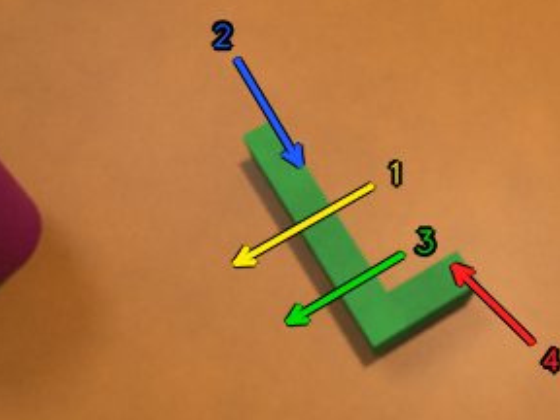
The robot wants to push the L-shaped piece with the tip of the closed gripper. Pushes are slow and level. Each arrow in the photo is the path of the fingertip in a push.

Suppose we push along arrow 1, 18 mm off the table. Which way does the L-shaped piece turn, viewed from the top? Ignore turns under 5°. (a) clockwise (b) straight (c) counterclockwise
c
